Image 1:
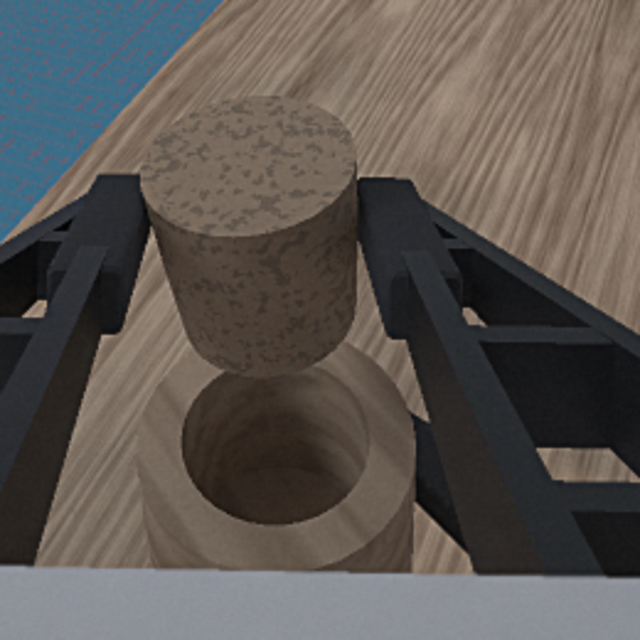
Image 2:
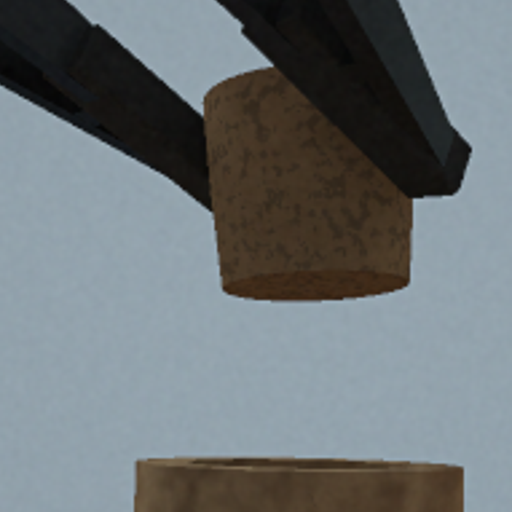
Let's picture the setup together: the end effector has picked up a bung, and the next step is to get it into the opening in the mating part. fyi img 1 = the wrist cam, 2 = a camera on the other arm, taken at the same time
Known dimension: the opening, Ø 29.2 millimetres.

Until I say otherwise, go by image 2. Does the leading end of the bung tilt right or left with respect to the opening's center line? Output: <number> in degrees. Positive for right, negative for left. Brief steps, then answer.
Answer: Leading end at x=315, y=286
20 mm back along its center line: x=310, y=146
If it were straight, that would be at x=318, y=144
The difference has a component of 7.6 px left
At about 7.14 px/mm, that's 7.6 / 7.14 = 1.1 mm
Its back end leans asin(1.1 / 20) = 3° that way, so its leading end points right
=> 3

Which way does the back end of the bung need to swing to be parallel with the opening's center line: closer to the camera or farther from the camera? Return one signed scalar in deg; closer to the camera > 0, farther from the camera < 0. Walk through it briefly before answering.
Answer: If it were straight, the bung would be seen about 97° from end-on
It's seen about 99° from end-on
Its back end leans 99 - 97 = 2° farther from the camera, so its leading end points closer to the camera
=> 2

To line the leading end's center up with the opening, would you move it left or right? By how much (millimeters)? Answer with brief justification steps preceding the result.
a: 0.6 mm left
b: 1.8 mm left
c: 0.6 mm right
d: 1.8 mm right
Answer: Leading end at x=315, y=286, opening at x=299, y=463
Gap along the axis ≈ 23.8 mm
Pushed straight in, it lands at x=313, y=463
Its miss has a component of 13.7 px right
Scale that way ≈ 7.5 px/mm
Offset = 13.7 / 7.5 = 1.8 mm
=> b

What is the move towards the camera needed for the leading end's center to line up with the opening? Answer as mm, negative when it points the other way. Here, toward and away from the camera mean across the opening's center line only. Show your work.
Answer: Image 2: leading end at x=315, y=286, opening at x=299, y=463
Image 1: leading end at x=269, y=305, opening at x=275, y=434
Let g be the gap along the axis, d the offset away from image 2's camera, and s the offset to the right in image 2
s ≈ 1.8 mm
In image 2 it looks 23.9 mm out along the axis: 1.0 g + 0.04 d = 23.9
In image 1 it looks 0.1 mm across the axis (right is positive): -0.63 d + 0.77 s = 0.1
Solving: g = 23.8 mm, d = 2.0 mm
=> 2.0
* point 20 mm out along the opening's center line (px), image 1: x=270, y=339
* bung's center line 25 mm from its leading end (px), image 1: x=249, y=169
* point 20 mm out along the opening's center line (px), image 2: x=302, y=313
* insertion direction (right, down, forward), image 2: [-0.02, 0.99, -0.14]
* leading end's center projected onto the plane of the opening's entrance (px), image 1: x=274, y=419

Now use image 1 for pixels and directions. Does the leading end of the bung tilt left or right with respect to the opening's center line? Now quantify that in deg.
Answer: right, 4°

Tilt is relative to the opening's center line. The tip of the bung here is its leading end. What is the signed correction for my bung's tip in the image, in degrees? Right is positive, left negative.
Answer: -4°
